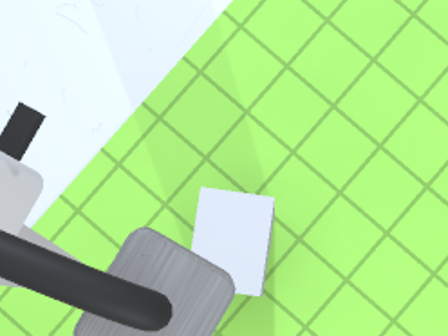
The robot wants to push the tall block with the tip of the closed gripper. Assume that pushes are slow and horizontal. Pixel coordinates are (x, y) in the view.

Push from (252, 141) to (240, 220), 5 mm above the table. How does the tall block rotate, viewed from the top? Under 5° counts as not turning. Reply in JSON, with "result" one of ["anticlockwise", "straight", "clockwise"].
{"result": "straight"}
